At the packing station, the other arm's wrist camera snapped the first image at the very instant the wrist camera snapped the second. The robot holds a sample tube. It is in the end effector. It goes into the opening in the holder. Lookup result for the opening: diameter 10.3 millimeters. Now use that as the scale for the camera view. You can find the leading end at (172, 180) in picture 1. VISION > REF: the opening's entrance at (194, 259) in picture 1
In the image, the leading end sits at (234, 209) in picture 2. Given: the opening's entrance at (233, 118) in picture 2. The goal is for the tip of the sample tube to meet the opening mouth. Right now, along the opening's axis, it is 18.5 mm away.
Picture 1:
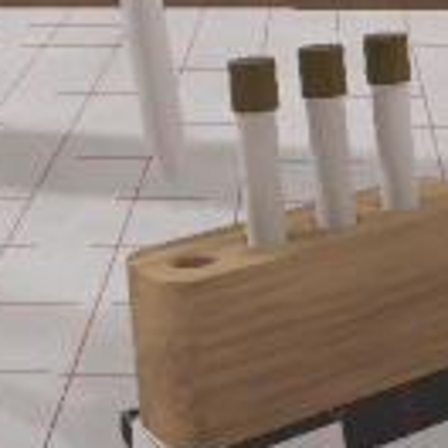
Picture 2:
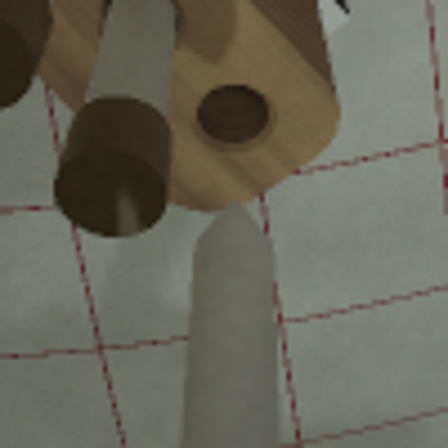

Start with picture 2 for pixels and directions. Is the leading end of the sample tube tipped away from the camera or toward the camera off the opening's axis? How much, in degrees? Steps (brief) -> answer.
If it were straight, the sample tube would be seen about 35° from end-on
It's seen about 40° from end-on
Its rear end leans 40 - 35 = 5° away from the camera, so its leading end points toward the camera
Answer: Toward, 5°
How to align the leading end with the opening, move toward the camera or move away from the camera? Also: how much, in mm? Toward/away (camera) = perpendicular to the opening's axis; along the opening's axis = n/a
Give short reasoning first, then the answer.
Picture 2: leading end at (234, 209), opening at (233, 118)
Picture 1: leading end at (172, 180), opening at (194, 259)
Let g be the gap along the axis, d the offset away from picture 2's camera, and s the offset to the right in picture 2
s ≈ 0.0 mm
In picture 2 it looks 12.4 mm out along the axis: 0.5 g + 0.86 d = 12.4
In picture 1 it looks 17.9 mm out along the axis: 0.95 g + 0.07 d - 0.29 s = 17.9
Solving: g = 18.6 mm, d = 3.6 mm
Answer: Toward, 3.6 mm
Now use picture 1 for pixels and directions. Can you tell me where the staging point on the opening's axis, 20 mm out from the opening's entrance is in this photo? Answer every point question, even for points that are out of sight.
(186, 173)
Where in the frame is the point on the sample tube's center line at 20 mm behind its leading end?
(157, 95)
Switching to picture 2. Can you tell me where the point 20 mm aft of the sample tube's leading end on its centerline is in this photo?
(232, 313)
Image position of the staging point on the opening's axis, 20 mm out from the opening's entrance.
(234, 193)
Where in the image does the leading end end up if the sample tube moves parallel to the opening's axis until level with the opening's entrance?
(233, 138)
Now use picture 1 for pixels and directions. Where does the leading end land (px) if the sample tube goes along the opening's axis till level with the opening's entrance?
(179, 259)
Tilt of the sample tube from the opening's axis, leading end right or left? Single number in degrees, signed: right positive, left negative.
4
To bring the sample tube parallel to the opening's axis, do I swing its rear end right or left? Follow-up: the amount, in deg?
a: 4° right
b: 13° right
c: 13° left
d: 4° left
a
